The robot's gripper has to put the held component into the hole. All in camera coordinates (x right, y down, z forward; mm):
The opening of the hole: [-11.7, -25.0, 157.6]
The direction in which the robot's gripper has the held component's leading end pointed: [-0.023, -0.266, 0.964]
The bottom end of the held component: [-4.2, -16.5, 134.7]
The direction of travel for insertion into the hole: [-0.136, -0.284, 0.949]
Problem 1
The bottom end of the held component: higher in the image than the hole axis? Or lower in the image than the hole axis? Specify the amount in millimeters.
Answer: 1.6 mm lower
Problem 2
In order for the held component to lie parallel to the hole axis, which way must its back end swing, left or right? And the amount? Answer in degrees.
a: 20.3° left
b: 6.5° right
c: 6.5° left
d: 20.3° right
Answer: b
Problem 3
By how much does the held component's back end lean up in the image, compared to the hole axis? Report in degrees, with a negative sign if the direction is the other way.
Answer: 1.2
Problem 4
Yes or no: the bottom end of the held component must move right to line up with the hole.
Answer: no
